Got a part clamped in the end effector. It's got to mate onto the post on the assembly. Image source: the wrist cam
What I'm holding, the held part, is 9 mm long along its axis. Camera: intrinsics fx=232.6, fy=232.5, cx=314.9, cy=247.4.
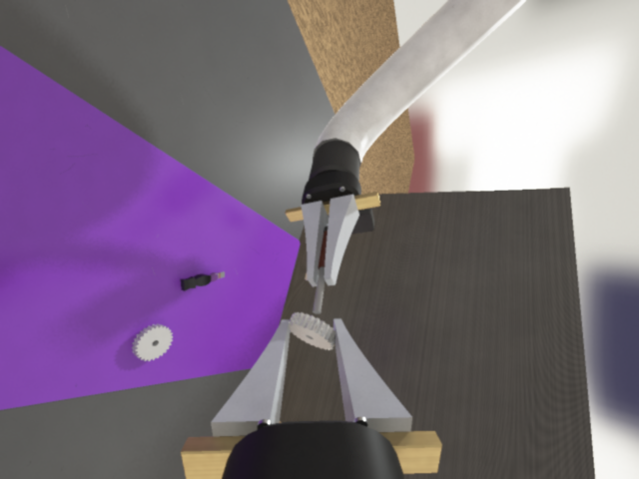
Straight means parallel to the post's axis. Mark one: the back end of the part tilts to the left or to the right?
left

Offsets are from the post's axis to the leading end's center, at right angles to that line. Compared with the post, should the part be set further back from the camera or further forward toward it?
Further forward
